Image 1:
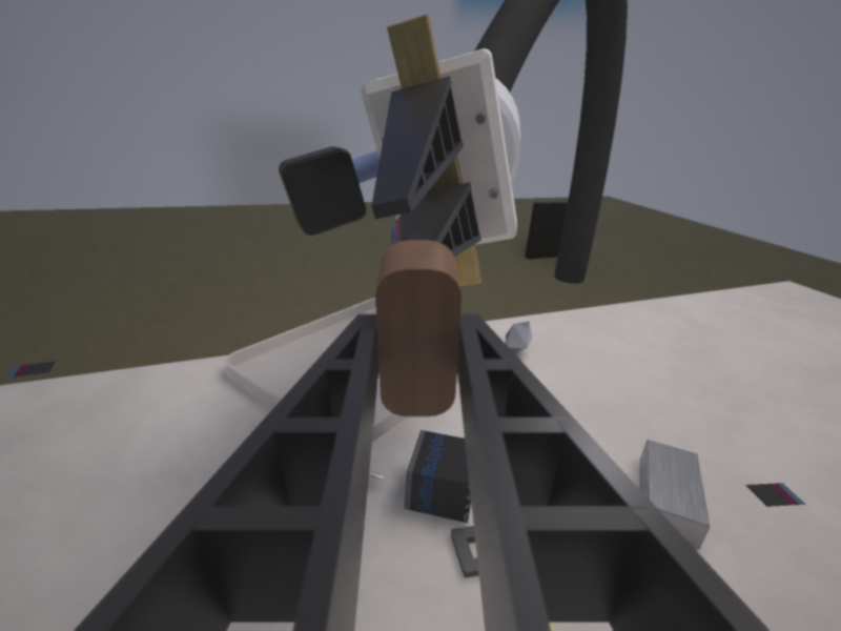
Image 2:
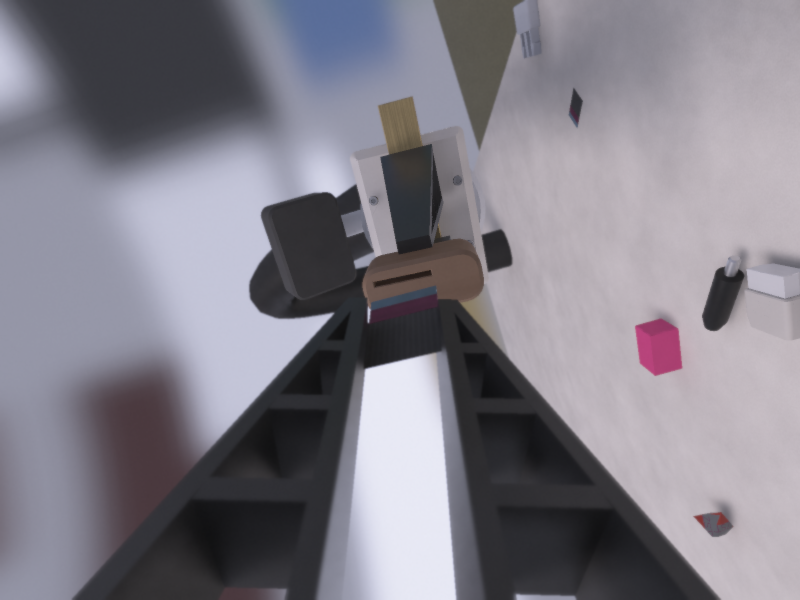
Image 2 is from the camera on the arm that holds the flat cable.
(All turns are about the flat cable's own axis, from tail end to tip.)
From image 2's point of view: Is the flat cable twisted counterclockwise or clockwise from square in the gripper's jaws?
counterclockwise
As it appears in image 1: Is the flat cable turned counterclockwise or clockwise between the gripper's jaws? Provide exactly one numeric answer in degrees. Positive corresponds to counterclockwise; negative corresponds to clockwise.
-18
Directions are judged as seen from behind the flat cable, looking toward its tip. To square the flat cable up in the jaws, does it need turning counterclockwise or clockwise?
clockwise
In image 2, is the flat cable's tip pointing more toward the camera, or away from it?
away
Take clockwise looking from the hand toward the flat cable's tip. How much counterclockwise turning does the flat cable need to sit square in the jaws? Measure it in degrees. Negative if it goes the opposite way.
-18
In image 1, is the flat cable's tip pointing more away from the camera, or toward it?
toward
